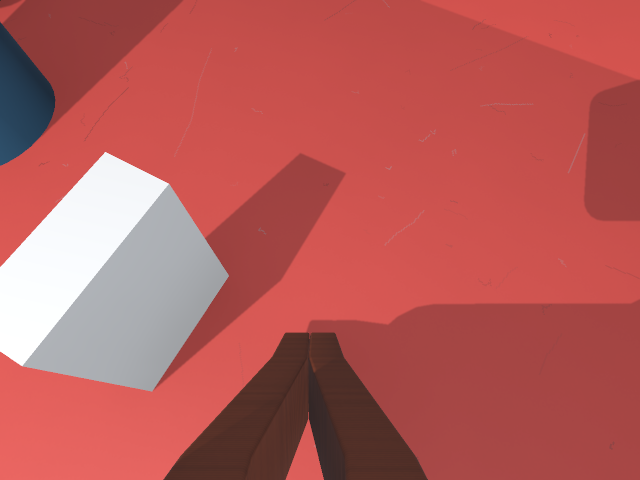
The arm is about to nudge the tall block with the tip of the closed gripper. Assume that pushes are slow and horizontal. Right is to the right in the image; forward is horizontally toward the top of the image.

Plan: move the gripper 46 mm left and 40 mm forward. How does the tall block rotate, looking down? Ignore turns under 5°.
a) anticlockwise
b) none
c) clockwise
a

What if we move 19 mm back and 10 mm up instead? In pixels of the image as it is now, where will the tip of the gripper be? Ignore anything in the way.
(308, 425)
